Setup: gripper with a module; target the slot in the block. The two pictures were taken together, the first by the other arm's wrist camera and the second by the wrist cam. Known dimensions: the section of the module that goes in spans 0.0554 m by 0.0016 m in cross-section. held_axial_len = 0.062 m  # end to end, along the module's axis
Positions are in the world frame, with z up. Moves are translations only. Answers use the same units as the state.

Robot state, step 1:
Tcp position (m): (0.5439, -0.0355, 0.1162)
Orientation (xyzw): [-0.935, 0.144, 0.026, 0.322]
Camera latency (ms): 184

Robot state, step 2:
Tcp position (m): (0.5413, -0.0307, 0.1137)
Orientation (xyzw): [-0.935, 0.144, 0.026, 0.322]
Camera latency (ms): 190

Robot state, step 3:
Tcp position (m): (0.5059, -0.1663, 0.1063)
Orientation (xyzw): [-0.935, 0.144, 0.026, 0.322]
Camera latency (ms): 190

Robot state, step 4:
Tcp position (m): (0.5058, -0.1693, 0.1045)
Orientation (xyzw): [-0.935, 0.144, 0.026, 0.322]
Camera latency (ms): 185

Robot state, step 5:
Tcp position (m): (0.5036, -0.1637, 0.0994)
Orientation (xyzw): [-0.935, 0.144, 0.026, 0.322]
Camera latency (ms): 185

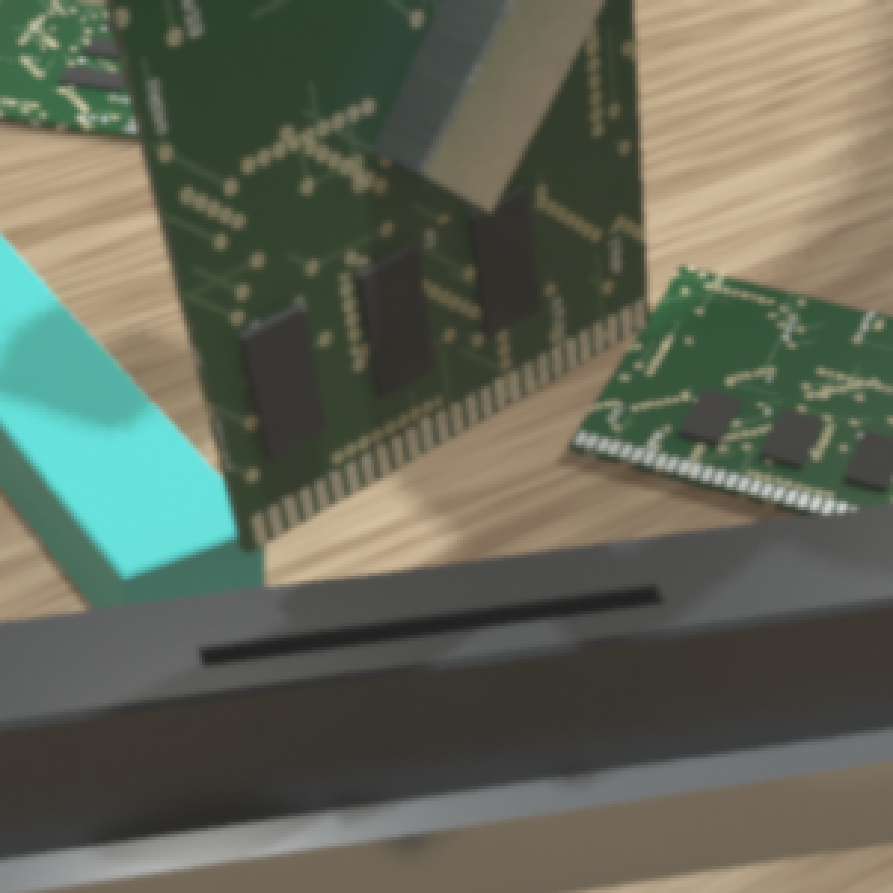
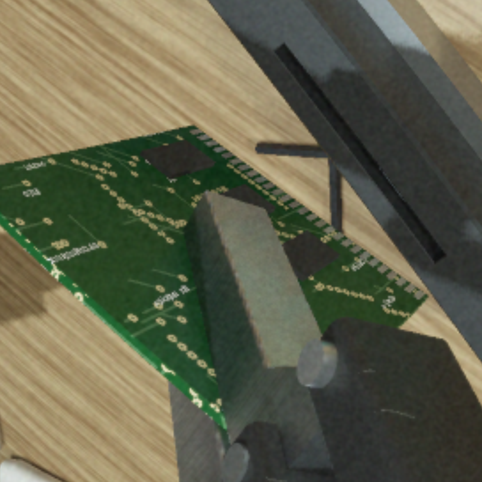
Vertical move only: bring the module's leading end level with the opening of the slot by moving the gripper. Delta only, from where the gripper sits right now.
(0.0000, 0.0000, -0.0288)
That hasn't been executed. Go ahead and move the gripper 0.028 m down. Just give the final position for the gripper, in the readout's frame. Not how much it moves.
(0.5036, -0.1637, 0.0714)
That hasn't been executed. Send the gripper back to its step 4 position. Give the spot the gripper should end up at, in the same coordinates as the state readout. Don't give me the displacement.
(0.5058, -0.1693, 0.1045)
